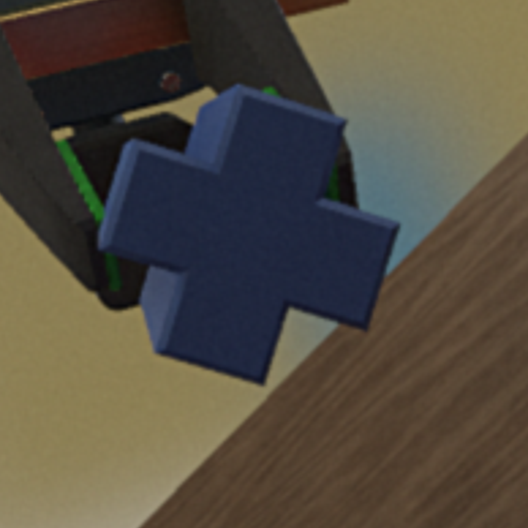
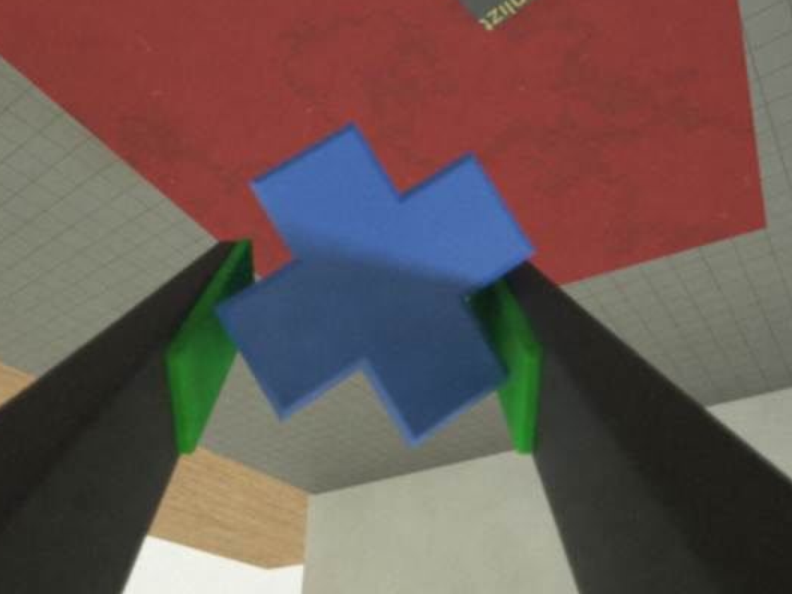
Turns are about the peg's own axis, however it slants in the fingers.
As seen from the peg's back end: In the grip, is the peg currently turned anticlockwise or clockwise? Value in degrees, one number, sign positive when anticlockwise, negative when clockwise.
32
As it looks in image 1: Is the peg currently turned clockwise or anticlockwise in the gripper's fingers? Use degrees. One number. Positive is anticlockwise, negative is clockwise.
-32
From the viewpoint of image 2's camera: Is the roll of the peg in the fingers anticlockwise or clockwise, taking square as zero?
anticlockwise
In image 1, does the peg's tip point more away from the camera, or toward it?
toward
